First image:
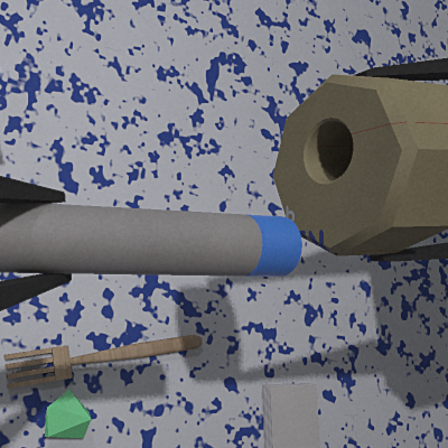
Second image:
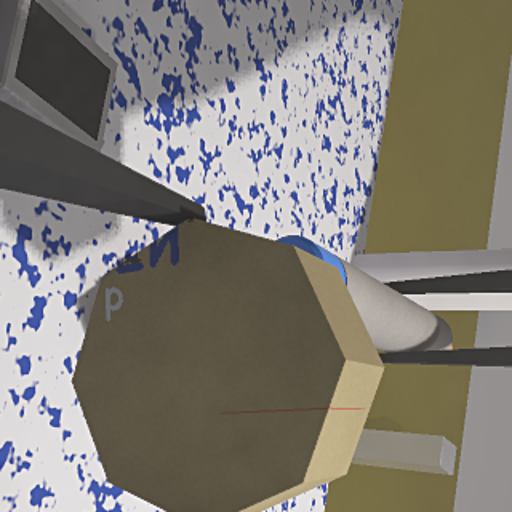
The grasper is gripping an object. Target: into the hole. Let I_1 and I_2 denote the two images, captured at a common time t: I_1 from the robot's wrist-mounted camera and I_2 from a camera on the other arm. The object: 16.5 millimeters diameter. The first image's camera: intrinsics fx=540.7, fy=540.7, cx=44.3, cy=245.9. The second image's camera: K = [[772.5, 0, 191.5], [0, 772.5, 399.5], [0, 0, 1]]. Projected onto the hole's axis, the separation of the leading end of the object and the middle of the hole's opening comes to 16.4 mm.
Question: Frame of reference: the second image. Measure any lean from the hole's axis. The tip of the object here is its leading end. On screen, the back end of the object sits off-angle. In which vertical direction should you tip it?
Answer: Up
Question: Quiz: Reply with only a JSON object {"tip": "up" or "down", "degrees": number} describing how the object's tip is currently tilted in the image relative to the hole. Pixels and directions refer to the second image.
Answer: {"tip": "up", "degrees": 2}
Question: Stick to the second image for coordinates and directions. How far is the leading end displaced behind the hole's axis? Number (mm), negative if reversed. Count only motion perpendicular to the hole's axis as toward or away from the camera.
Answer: 7
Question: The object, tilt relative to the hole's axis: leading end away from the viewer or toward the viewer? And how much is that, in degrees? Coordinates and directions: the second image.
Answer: 4° away
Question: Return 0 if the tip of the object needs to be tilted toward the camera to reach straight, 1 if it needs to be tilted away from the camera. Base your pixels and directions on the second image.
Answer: 0
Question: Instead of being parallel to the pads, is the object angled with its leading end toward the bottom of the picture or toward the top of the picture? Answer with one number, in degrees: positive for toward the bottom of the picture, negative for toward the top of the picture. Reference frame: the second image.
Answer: -6
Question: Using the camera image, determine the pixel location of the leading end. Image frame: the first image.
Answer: [282, 246]
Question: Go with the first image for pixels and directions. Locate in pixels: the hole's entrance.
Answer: [326, 151]
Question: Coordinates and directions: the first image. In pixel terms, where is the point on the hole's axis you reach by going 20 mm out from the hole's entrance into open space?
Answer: [266, 149]
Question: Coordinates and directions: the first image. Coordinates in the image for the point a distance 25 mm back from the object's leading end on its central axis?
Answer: [203, 243]
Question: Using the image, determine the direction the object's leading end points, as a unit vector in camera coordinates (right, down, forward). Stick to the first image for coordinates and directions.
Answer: [0.95, 0.03, 0.30]
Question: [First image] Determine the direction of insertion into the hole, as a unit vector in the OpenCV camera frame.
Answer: [0.97, -0.03, 0.26]
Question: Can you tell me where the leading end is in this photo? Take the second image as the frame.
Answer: [286, 272]
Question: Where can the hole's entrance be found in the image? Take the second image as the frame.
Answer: [253, 398]
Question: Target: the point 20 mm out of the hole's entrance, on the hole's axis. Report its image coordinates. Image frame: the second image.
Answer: [293, 400]
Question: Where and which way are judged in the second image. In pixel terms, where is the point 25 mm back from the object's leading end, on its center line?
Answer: [332, 294]
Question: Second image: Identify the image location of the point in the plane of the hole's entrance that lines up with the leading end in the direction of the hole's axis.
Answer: [252, 259]
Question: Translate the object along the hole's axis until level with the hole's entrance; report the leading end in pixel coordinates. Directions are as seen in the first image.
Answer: [331, 245]
